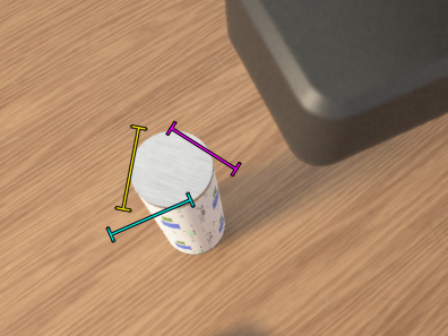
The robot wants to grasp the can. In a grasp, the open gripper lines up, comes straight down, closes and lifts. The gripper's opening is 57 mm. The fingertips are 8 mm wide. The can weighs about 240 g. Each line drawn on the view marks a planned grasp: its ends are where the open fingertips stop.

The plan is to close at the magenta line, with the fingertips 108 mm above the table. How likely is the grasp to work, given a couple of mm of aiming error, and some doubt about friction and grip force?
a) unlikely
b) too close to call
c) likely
a
